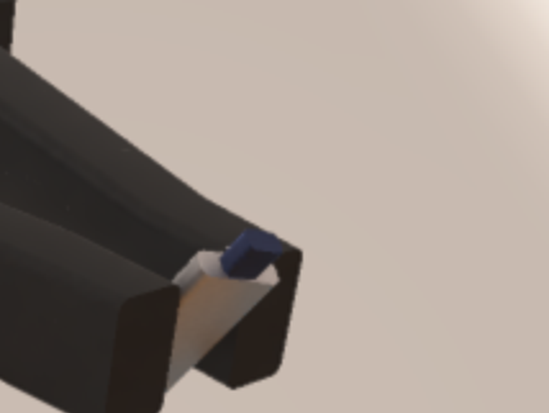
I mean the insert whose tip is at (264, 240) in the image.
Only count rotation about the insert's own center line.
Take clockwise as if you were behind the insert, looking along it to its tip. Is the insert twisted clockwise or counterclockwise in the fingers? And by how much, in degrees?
Counterclockwise, 19°
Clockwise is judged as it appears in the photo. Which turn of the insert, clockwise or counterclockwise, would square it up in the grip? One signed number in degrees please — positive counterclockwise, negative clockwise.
19
